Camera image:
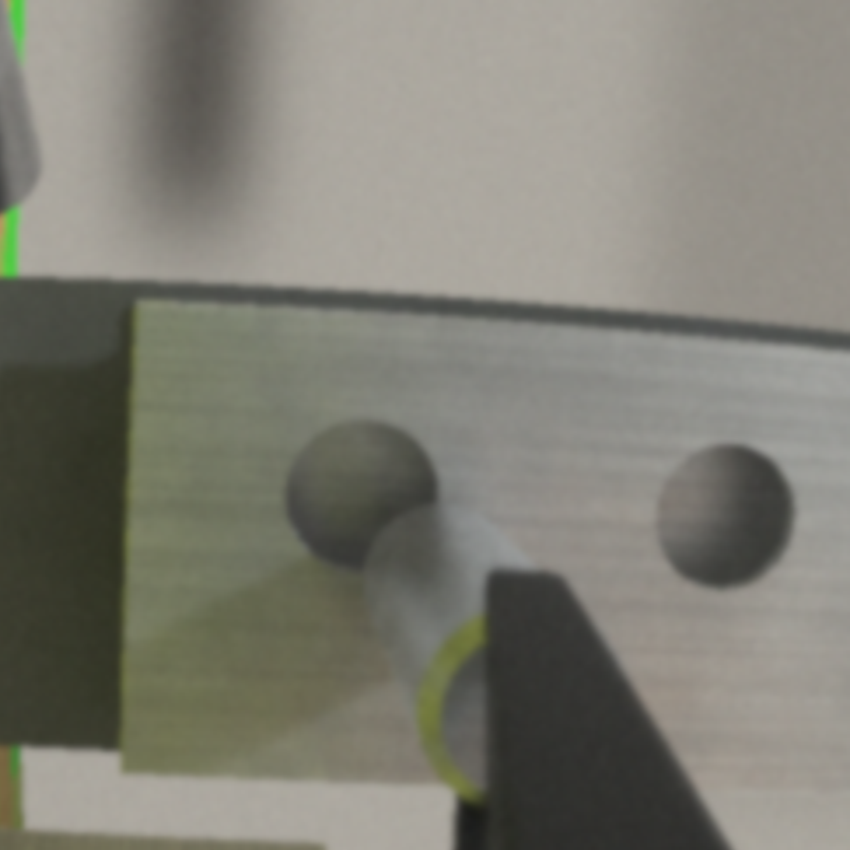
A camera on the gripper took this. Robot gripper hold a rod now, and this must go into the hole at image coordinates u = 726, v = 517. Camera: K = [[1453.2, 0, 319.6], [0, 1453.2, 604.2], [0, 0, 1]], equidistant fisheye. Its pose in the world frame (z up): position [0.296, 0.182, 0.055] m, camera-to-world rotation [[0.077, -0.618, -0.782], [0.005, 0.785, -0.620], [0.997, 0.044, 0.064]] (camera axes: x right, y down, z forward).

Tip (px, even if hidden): (437, 576)
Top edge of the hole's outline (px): (729, 443)
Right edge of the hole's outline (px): (794, 517)
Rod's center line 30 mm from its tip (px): (472, 628)
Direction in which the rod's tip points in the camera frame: [-0.05, -0.22, 0.97]
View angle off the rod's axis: 14°
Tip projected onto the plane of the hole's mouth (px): (436, 575)
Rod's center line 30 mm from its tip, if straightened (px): (472, 628)
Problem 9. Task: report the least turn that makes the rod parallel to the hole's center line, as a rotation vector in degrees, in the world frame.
[0, 0, 0]
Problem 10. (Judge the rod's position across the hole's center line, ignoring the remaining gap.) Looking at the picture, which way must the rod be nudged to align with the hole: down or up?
Up
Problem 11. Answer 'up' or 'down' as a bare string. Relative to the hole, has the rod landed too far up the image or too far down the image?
down
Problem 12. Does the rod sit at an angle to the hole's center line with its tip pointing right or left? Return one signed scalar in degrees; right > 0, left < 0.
0
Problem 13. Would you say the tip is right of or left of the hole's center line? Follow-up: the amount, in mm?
Left, 40.8 mm
